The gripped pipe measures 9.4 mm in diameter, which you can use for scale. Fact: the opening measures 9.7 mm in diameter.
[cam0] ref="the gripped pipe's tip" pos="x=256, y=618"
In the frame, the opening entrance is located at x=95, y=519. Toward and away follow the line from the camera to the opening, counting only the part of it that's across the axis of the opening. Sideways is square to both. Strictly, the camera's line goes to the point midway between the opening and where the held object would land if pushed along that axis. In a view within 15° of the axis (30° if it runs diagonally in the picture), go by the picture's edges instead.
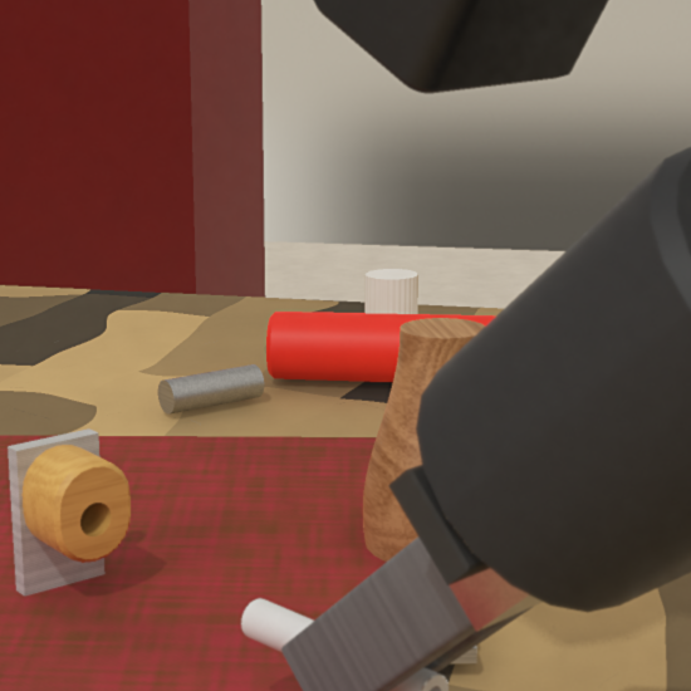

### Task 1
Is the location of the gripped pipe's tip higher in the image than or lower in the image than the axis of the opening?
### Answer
Lower
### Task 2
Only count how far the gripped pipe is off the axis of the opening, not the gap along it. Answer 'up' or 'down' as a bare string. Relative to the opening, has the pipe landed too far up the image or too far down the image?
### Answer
down
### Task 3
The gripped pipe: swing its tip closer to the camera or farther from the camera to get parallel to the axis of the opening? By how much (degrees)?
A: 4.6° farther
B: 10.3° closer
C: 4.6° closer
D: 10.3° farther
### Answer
A
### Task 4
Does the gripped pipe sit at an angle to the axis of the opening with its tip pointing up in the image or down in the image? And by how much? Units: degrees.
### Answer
4.2° down
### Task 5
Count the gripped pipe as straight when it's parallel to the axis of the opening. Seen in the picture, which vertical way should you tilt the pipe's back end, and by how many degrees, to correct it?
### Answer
Down, 4.2°
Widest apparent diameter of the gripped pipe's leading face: 41 px
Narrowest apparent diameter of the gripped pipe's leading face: 27 px
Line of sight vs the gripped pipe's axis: 47.3°
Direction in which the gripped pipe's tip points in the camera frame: [-0.63, -0.18, 0.76]
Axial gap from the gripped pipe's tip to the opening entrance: 74.1 mm
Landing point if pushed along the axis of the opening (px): x=94, y=526
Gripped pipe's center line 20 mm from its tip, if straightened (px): x=309, y=648
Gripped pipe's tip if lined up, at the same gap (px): x=257, y=609
